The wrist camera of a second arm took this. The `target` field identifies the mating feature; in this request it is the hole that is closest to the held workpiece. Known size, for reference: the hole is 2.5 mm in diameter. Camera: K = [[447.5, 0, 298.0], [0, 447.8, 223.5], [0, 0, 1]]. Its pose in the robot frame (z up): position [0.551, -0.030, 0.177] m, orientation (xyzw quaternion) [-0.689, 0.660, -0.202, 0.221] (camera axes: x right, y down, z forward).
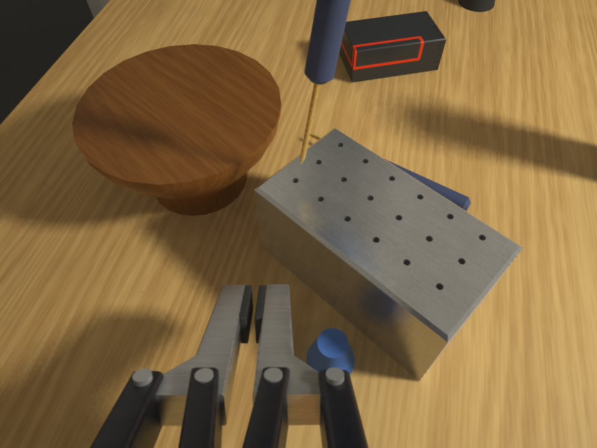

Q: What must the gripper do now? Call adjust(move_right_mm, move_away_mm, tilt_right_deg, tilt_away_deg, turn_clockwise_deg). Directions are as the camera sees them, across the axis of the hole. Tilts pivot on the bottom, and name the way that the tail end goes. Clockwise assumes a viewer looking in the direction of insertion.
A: adjust(-2.3, 1.7, -10, -10, 0)
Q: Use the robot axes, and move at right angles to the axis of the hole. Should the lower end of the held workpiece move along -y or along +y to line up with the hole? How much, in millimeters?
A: 2 mm +y
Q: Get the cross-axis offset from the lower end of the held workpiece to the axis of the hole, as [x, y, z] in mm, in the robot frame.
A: [1.6, 2.4, 0.0]
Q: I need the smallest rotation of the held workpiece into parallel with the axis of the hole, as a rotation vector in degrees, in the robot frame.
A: [-9, -11, 0]
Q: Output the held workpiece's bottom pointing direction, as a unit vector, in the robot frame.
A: [-0.18, 0.16, -0.97]
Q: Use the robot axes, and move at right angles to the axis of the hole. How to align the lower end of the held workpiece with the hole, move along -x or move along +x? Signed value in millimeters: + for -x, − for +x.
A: -2
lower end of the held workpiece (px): [301, 163]
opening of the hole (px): [295, 180]
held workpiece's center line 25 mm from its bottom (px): [313, 103]
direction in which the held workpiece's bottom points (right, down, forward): [-0.15, 0.70, 0.70]
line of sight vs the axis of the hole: 40.3°
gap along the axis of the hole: 11 mm
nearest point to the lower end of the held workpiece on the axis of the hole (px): [295, 160]
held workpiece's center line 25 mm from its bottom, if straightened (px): [300, 110]
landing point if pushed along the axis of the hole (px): [301, 183]
